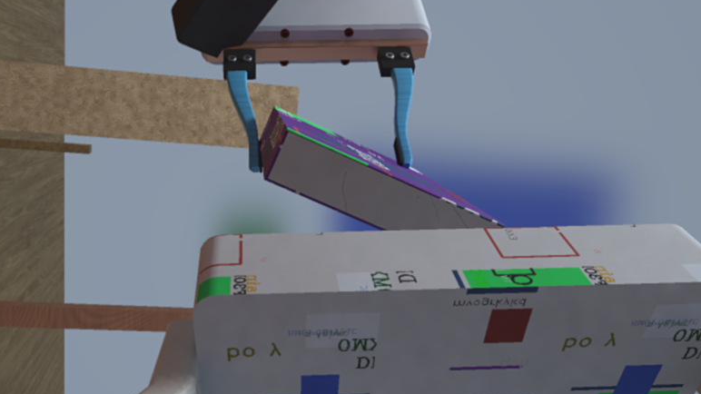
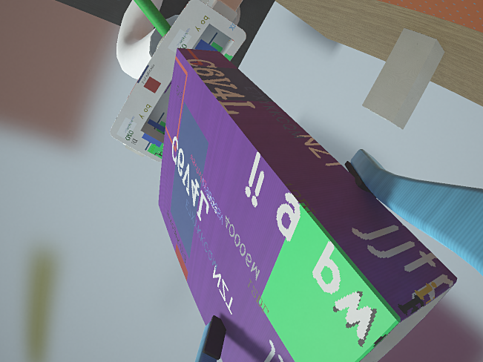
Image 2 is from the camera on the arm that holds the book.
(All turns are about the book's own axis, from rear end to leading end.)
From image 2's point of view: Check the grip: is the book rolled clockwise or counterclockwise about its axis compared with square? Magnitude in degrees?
counterclockwise, 25 degrees
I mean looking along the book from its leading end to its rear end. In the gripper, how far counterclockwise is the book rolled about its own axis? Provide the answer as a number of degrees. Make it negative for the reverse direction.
-25
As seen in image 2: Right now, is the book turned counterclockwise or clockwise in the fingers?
counterclockwise
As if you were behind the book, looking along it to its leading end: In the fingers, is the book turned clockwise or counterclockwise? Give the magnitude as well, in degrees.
counterclockwise, 25 degrees
